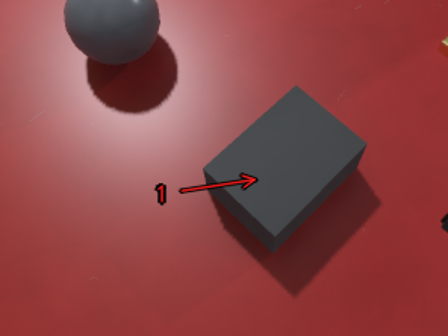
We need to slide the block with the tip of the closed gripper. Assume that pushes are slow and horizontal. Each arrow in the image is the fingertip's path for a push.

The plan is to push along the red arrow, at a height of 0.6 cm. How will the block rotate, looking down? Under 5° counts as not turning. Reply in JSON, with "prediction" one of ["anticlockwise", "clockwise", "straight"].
{"prediction": "straight"}
